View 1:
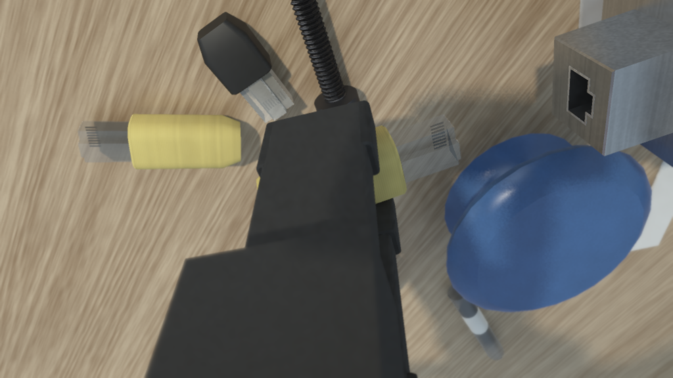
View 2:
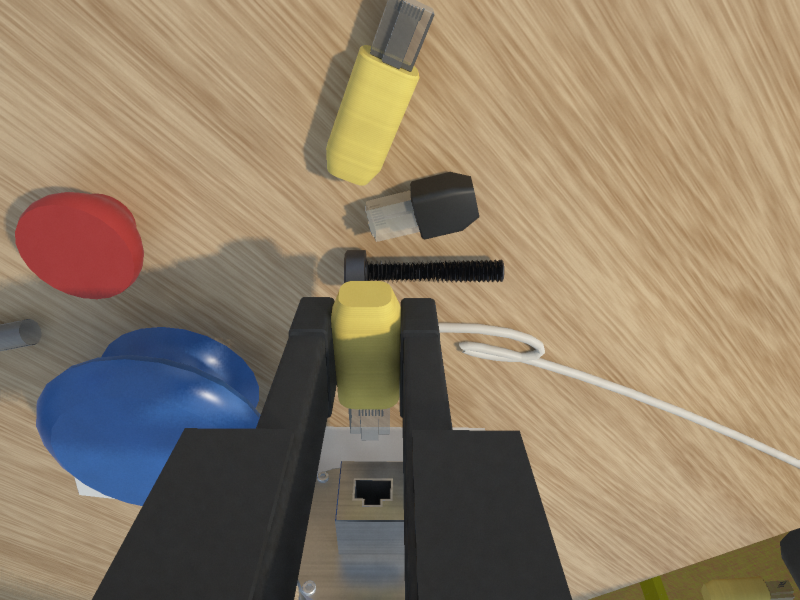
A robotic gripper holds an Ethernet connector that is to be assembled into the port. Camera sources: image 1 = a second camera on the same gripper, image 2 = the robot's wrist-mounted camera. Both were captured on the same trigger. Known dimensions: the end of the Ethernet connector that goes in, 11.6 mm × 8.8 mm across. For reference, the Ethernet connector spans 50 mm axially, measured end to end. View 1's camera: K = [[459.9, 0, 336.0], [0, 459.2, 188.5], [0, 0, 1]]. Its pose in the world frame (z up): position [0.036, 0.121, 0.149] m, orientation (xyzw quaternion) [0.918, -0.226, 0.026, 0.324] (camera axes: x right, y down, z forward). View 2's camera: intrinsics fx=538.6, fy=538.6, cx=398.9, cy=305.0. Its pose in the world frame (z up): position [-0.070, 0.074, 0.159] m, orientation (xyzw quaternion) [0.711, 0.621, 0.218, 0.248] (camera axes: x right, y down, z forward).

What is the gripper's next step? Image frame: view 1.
It's lined up and straight, so push it straight in.

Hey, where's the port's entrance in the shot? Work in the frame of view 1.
(577, 95)

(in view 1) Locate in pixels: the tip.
(451, 139)

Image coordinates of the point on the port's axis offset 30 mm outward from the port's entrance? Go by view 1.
(464, 134)

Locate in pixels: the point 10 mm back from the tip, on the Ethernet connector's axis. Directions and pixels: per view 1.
(414, 152)

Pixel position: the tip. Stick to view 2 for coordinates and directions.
(370, 425)

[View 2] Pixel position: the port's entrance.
(372, 489)

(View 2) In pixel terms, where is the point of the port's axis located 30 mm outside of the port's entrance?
(371, 432)

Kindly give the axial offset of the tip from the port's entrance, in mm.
33.3

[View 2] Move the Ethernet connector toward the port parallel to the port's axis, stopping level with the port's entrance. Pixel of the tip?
(372, 489)

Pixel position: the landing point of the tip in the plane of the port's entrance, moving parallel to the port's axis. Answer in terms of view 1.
(577, 96)
